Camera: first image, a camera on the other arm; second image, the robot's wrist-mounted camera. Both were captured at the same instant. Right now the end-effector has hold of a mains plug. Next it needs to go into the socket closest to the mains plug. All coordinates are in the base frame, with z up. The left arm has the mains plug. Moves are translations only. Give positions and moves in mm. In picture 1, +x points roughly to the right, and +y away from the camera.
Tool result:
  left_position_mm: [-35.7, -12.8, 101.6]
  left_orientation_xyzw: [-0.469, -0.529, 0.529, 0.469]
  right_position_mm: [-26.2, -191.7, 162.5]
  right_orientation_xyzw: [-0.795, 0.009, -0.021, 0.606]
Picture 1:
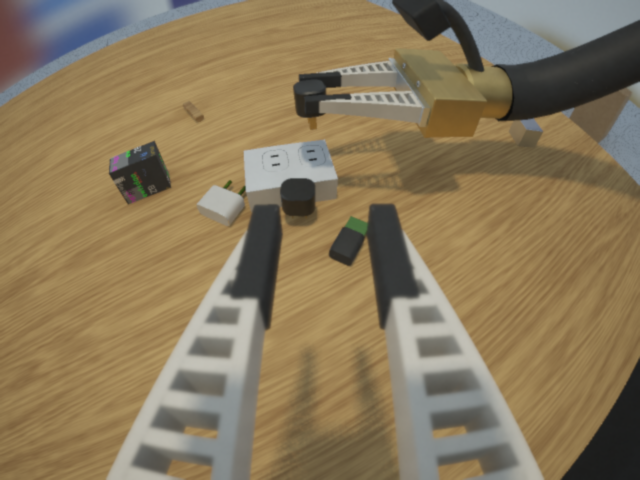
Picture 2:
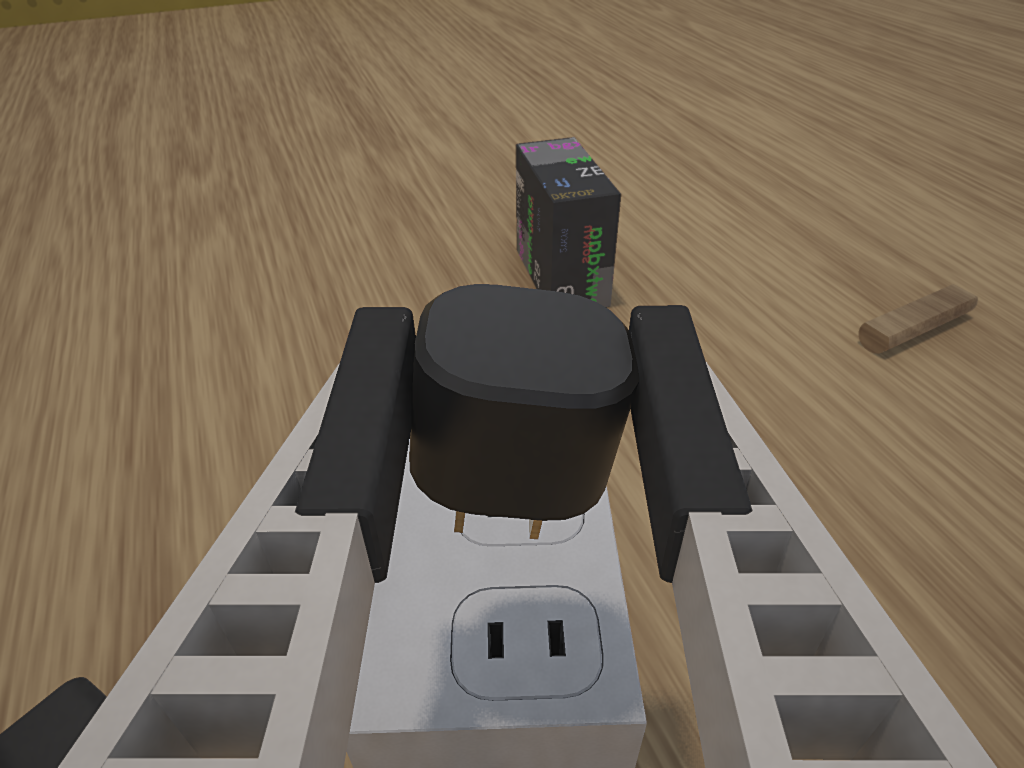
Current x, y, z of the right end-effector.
[-26.2, -191.7, 162.5]
